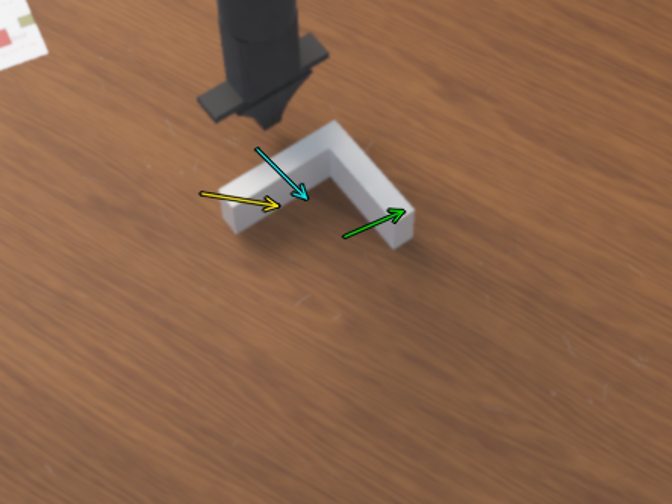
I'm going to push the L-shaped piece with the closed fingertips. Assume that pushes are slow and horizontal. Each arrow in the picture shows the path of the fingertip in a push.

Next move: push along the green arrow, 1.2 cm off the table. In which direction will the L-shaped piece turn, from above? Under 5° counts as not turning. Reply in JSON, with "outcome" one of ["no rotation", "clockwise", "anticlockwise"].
{"outcome": "anticlockwise"}
